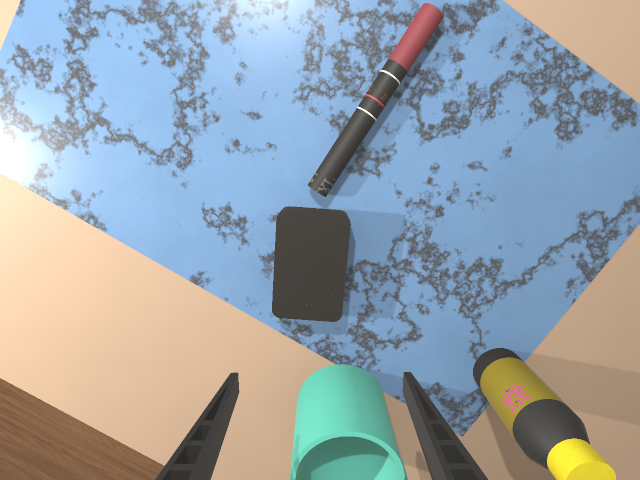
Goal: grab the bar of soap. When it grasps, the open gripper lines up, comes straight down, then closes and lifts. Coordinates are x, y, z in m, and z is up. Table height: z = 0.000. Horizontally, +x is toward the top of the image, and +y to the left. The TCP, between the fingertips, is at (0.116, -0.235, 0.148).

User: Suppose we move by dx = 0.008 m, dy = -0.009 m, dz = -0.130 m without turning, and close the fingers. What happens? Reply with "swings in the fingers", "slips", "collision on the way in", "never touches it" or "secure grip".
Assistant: collision on the way in

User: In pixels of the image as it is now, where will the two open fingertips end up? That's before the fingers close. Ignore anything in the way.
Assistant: (288, 266) and (376, 266)

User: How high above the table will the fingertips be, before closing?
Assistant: 0.018 m
